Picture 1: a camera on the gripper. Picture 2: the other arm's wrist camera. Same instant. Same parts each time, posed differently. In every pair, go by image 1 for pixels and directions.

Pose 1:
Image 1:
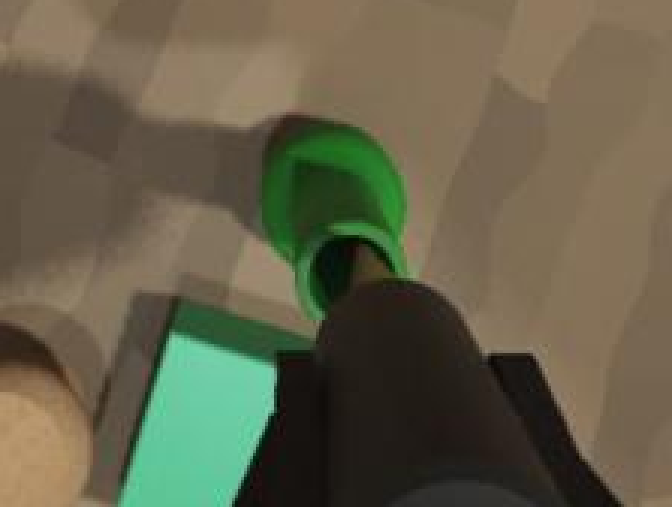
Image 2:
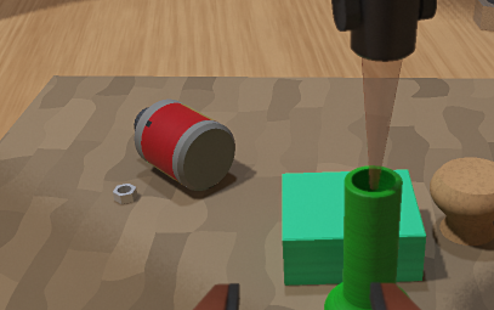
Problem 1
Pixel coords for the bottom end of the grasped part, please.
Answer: [362, 252]
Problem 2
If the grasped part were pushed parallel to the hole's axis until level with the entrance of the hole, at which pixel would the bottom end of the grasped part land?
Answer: [362, 252]

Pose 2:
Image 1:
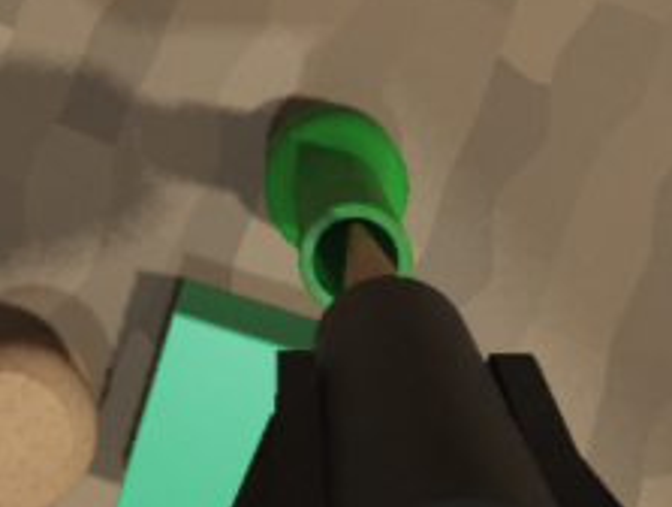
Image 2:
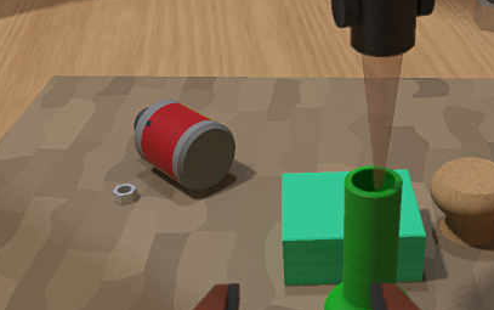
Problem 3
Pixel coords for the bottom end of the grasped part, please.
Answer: [356, 229]
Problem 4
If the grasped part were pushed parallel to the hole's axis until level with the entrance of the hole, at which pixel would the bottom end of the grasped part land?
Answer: [356, 229]

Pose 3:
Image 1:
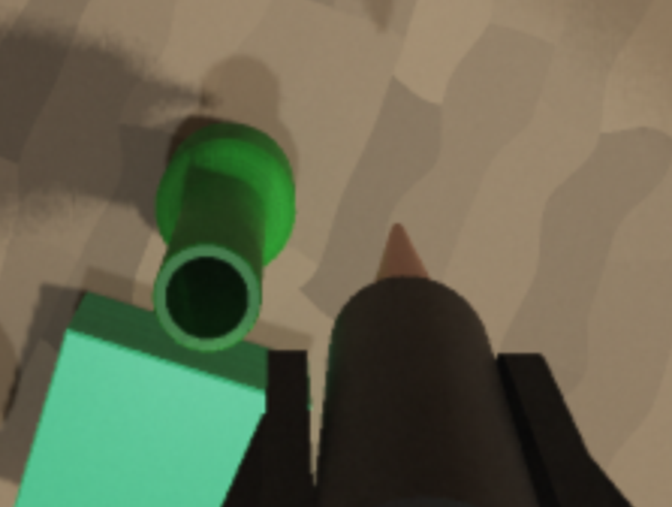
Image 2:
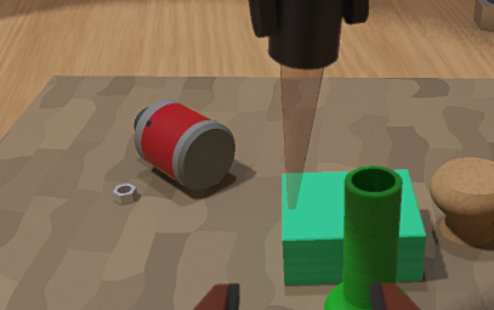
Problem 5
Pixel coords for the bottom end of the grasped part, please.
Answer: [397, 230]
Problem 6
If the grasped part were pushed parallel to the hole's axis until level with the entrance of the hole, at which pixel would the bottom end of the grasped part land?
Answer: [393, 220]

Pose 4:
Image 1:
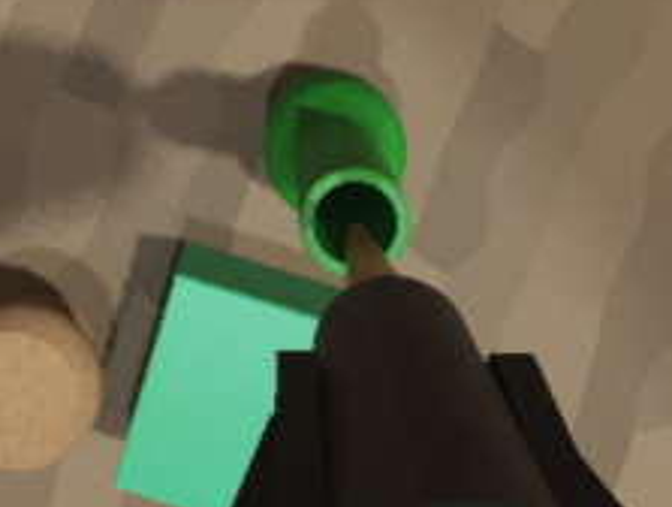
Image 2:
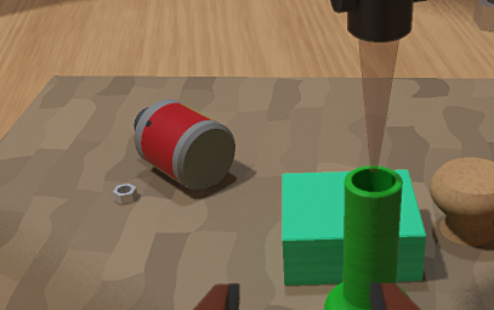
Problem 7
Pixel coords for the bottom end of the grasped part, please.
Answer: [356, 229]
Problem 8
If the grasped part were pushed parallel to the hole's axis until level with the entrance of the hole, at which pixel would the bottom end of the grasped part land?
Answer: [355, 223]

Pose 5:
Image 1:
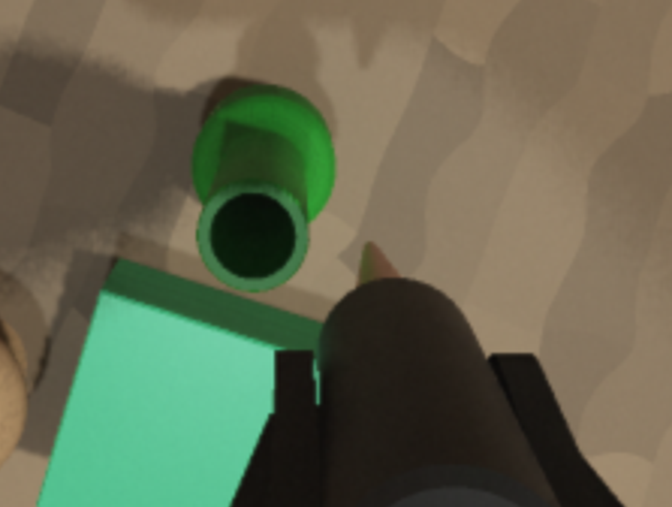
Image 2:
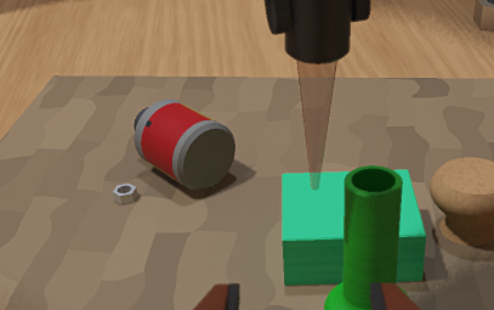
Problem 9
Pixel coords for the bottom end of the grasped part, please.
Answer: [370, 248]
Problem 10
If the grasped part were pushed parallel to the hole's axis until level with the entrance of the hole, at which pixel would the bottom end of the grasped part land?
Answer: [370, 248]
